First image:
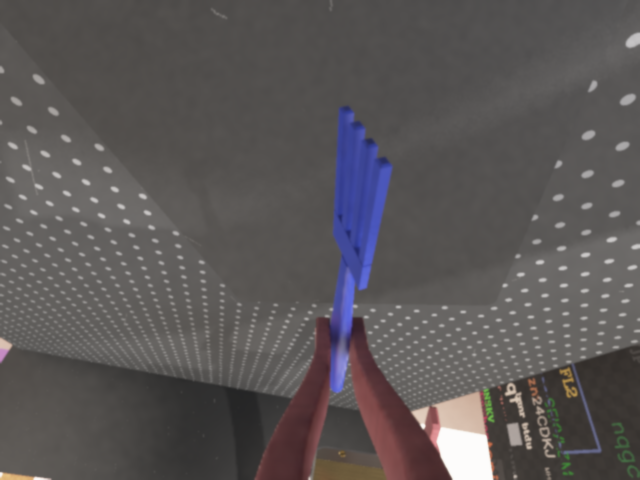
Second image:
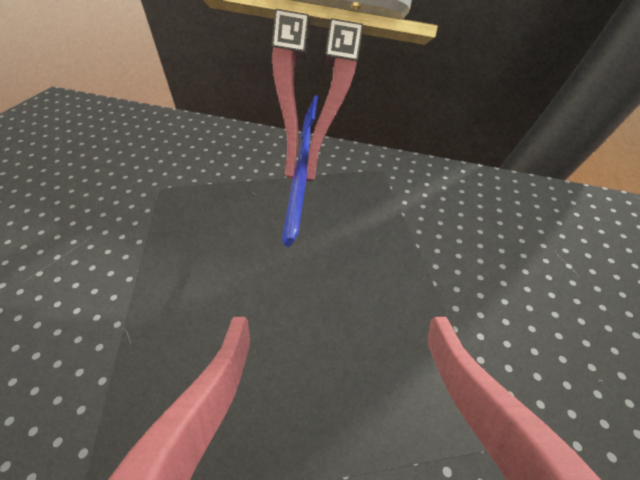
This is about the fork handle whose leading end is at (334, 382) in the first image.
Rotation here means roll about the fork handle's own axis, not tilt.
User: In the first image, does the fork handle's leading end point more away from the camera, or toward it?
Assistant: Away

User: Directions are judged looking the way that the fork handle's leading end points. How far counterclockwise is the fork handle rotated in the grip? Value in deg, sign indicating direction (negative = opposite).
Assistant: 18
